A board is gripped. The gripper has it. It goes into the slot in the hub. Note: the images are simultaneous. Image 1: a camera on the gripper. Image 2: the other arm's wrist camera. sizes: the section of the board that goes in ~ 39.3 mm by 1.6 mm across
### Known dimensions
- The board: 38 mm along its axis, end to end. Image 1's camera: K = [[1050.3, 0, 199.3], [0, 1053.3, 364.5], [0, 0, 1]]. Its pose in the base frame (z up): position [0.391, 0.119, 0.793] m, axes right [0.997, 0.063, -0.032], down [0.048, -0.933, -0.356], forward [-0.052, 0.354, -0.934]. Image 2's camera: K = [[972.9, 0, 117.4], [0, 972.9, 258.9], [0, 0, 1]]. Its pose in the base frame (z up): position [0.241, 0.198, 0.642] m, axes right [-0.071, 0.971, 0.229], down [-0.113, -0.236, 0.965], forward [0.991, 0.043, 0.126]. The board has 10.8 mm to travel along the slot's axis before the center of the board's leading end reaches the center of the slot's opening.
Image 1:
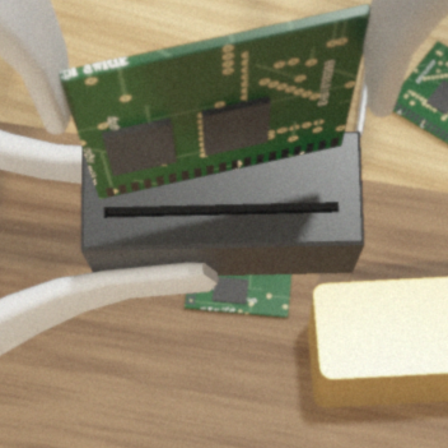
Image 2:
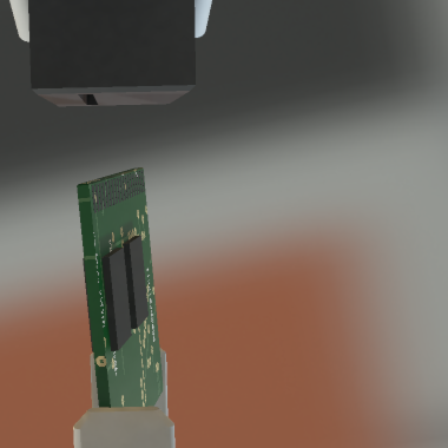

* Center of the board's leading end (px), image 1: [219, 168]
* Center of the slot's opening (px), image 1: [220, 209]
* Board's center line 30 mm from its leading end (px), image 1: [216, 75]
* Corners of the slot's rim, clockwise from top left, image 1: [103, 207], [338, 201], [339, 212], [103, 218]
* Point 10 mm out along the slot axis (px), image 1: [219, 190]
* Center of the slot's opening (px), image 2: [89, 100]
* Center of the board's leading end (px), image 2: [114, 174]
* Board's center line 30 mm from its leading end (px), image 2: [133, 373]
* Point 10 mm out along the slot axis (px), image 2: [91, 169]
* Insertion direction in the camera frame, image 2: [-0.02, -0.99, -0.12]
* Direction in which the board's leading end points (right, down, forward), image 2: [-0.09, -0.99, -0.13]
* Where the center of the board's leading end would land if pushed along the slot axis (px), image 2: [112, 99]
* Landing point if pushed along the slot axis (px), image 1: [220, 190]

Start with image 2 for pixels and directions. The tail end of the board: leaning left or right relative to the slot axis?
Right

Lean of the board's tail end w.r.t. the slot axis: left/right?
Right

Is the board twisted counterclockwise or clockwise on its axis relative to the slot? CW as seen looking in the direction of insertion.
Counterclockwise

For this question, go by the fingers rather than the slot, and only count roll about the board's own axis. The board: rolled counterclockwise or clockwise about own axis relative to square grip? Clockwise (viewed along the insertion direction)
Counterclockwise
